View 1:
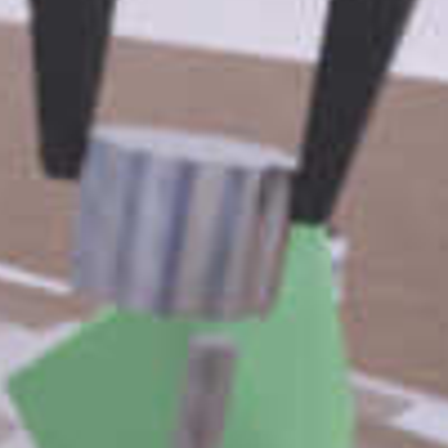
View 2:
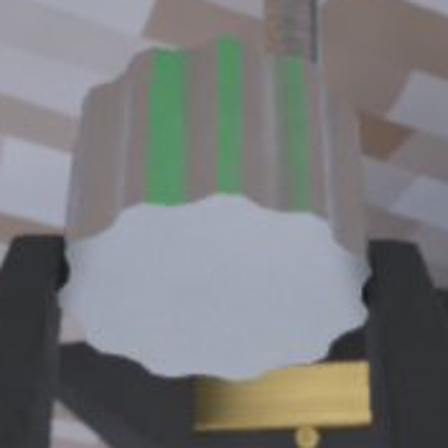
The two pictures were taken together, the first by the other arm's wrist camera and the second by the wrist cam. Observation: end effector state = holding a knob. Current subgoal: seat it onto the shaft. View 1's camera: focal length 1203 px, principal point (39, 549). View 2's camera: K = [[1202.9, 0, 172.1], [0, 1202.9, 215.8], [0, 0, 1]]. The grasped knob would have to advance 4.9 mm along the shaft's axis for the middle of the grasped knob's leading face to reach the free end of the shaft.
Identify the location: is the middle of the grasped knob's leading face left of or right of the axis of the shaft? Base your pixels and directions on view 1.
Left
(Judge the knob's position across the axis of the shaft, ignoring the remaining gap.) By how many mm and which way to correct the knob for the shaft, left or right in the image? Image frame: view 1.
8 mm right
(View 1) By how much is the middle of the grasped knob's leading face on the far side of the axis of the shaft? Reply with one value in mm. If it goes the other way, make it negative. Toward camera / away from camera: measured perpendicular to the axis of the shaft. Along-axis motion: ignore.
6
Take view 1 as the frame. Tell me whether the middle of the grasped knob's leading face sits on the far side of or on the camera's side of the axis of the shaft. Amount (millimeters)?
Far side, 6 mm
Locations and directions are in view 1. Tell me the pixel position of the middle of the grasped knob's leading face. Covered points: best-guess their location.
(169, 291)
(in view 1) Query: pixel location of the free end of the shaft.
(214, 340)
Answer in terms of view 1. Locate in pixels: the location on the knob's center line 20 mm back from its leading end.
(193, 153)
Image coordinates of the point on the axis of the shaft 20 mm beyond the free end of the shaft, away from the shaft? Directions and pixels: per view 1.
(239, 201)
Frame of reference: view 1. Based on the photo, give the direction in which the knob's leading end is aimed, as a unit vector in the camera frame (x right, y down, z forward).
[-0.12, 0.89, 0.44]
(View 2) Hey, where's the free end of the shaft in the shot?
(293, 138)
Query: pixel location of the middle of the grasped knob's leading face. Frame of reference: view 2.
(216, 144)
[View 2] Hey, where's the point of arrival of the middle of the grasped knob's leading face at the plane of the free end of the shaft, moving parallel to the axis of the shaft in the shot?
(217, 113)
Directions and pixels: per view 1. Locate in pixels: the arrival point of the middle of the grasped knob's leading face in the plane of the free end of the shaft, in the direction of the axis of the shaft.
(164, 323)
